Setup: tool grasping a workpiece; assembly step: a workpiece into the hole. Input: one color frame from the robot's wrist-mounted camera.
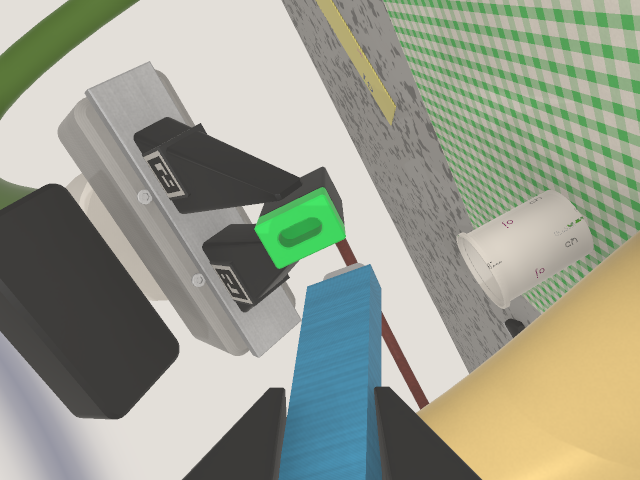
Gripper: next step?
Tilt the workpiece's back end 4° to the right, pivoting on its tip. Turn it 3° anticlockwise, as seen from its back end. Shift the workpiece 10 mm to the left and 4 mm toward the viewer. Then slide it straight in.

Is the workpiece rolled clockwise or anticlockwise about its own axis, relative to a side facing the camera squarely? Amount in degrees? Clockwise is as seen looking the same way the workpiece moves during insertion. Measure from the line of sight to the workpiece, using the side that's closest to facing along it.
Anticlockwise, 27°

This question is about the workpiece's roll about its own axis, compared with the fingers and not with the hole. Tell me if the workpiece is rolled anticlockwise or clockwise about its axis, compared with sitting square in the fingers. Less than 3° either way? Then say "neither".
Anticlockwise

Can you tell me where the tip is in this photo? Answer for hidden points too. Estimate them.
(345,274)

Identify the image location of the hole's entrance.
(300,233)

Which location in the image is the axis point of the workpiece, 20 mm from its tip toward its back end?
(340,329)

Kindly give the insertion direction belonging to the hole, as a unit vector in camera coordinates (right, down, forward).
[0.01, -0.36, 0.93]

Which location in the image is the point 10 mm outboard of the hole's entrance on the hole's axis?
(297,250)

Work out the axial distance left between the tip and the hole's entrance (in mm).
12 mm

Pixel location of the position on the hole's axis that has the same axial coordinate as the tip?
(297,254)

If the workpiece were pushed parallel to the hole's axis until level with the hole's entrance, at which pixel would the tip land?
(343,251)
